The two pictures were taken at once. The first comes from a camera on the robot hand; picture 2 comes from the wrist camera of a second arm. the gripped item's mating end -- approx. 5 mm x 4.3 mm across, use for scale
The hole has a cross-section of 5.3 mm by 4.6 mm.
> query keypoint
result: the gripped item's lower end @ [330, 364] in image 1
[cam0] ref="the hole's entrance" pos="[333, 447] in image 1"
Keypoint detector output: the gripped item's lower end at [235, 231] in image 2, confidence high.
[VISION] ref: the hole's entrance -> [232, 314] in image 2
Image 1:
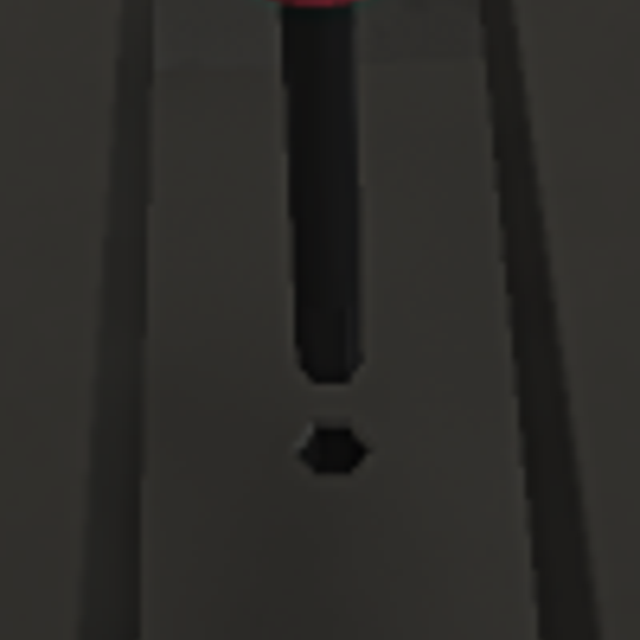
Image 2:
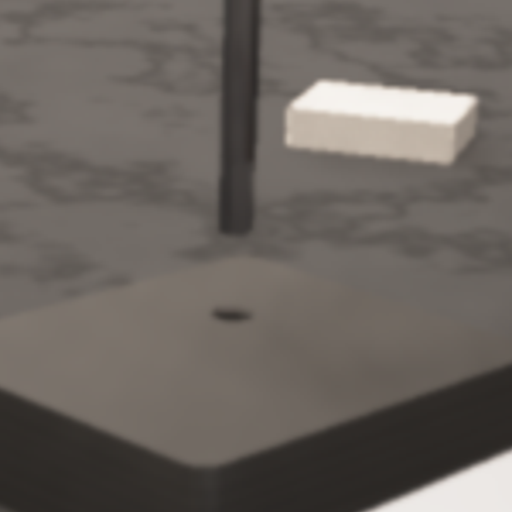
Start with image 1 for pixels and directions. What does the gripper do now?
It's lined up and straight, so guide it straight in.
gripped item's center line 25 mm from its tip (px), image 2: [241, 43]
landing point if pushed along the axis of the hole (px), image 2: [232, 314]
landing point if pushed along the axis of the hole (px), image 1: [333, 447]
